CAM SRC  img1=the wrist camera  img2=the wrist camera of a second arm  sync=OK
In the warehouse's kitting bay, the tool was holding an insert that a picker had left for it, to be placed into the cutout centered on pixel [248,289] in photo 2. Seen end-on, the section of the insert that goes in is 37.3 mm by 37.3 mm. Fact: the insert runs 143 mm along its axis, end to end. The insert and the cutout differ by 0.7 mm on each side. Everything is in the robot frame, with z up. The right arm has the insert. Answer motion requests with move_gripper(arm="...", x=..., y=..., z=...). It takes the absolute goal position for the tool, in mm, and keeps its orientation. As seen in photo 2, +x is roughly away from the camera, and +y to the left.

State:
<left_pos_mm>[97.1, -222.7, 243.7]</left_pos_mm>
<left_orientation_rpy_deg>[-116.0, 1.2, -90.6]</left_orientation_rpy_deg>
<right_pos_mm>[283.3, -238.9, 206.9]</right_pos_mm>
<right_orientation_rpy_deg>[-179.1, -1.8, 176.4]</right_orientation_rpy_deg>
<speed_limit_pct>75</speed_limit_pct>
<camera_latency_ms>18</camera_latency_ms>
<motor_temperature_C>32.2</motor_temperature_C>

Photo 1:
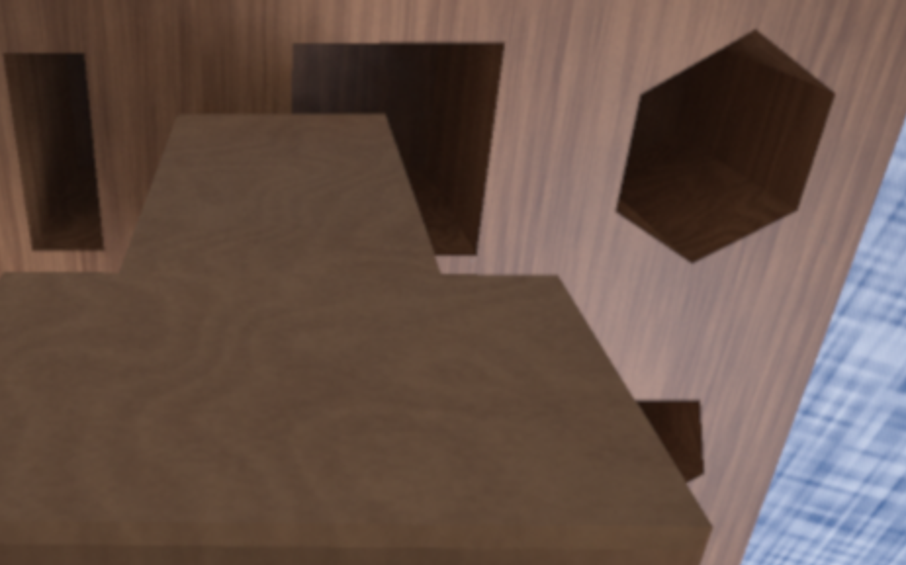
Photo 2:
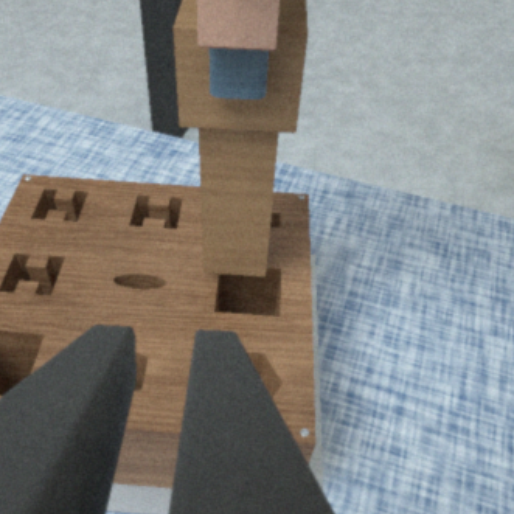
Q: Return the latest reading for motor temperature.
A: 32.2 C
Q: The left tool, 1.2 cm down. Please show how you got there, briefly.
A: Now at [97.1, -222.7, 243.7]
Move by [0.0, 0.0, -12.0]
x: 97.1 + 0.0 = 97.1
y: -222.7 + 0.0 = -222.7
z: 243.7 - 12.0 = 231.7
Answer: move_gripper(arm="left", x=97.1, y=-222.7, z=231.7)
